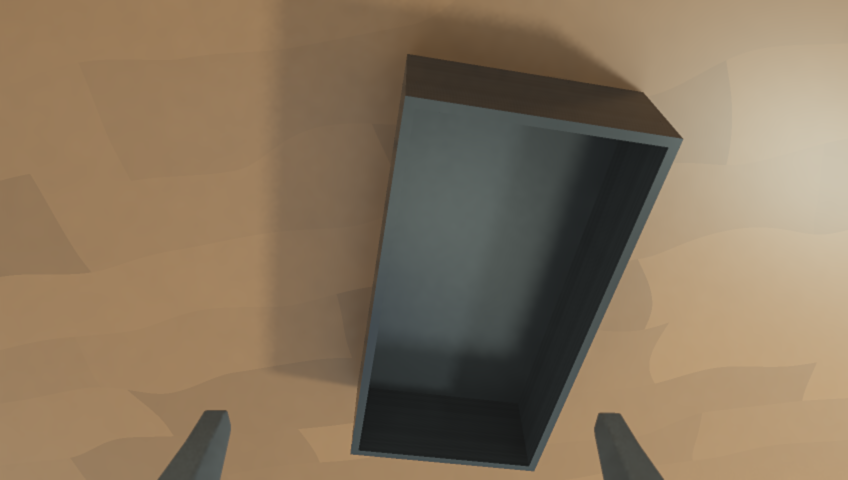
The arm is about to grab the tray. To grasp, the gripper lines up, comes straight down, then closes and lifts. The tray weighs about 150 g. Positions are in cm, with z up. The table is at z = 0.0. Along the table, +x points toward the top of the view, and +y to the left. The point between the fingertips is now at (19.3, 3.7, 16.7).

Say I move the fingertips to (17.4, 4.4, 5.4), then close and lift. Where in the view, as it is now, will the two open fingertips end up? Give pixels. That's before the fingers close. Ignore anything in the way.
(297, 205) and (492, 208)

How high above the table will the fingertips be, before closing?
5.4 cm

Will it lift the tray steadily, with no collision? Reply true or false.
false

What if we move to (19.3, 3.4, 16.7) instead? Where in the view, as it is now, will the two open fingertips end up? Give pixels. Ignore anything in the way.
(244, 418) and (610, 420)

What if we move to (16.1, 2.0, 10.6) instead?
(353, 327) and (586, 329)
